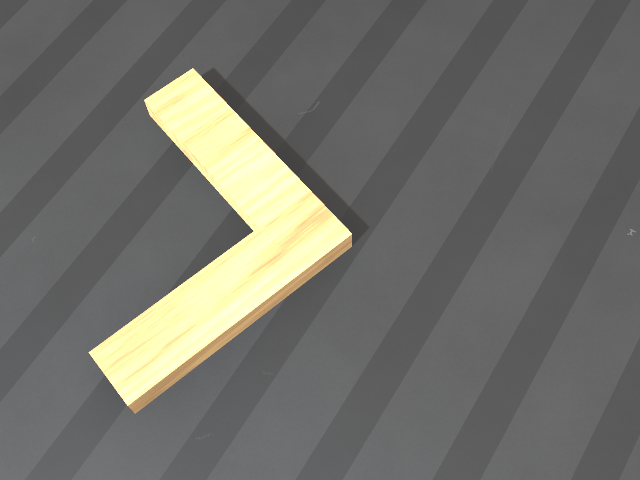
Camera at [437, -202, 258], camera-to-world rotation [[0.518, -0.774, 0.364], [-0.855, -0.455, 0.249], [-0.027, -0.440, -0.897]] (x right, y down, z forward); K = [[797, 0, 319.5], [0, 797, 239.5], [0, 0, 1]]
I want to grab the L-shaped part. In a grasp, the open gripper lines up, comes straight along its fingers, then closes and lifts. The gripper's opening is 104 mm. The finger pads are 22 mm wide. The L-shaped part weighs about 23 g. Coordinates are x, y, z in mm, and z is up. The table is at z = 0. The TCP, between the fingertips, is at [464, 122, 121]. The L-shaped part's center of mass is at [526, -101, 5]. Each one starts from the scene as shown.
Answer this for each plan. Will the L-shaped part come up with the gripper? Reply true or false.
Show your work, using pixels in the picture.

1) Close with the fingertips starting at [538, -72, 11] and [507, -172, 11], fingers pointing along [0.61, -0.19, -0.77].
Open fingertips: [177, 161] and [373, 366]
Their height above the table: 11 mm
Way in: clear.
The fingers overlap it by 8 mm from their tips.
Width at the pads: 22 mm
Once gripped, the pads press on it head-on.
Weight: about 23 g
Center of mass: [226, 230]
The pads can hold that.
Answer: true

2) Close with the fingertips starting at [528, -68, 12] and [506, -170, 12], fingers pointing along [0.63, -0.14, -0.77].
Open fingertips: [151, 174] and [366, 365]
Their height above the table: 12 mm
Way in: clear.
The fingers overlap it by 7 mm from their tips.
Width at the pads: 23 mm
Once gripped, the pads press on it about 10° from head-on.
Weight: about 23 g
Center of mass: [226, 230]
The pads can hold that.
Answer: true

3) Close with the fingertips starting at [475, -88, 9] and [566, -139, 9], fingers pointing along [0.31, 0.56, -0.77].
Open fingertips: [106, 326] and [373, 187]
Their height above the table: 9 mm
Way in: a finger hits the L-shaped part at [103, 373].
Answer: false
